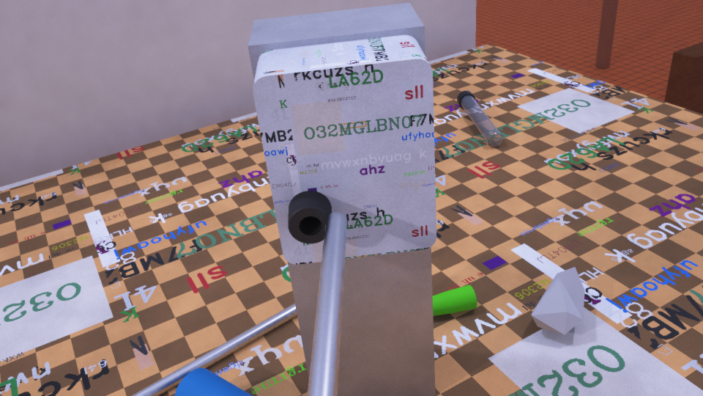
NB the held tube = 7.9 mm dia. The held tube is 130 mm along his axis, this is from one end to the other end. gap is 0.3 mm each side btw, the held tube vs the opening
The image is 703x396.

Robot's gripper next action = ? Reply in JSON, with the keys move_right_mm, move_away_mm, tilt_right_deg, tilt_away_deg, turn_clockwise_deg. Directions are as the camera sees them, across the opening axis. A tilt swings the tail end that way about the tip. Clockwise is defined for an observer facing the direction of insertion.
{"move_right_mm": -9.7, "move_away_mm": 1.9, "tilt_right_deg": 6, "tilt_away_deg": -2, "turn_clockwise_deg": 0}
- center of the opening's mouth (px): [310, 226]
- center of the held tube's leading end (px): [336, 220]
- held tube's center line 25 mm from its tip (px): [332, 263]
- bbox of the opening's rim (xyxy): [299, 216, 321, 235]
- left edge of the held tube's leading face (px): [325, 221]
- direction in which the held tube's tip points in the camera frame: [0.03, -0.55, 0.83]
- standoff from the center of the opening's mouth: 1 mm
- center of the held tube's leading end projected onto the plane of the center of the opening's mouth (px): [336, 220]
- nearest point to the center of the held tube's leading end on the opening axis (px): [310, 226]
